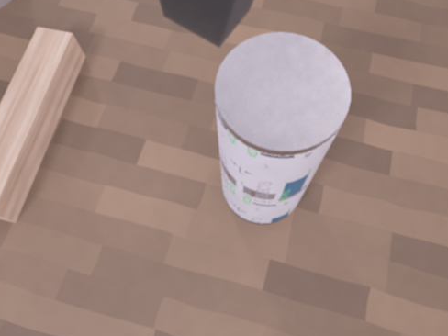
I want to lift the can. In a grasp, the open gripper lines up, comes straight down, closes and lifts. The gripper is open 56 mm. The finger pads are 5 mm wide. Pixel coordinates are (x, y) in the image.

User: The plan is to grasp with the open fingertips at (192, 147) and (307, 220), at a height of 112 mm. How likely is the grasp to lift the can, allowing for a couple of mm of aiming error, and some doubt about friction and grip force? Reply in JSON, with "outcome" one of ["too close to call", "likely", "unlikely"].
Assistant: {"outcome": "unlikely"}
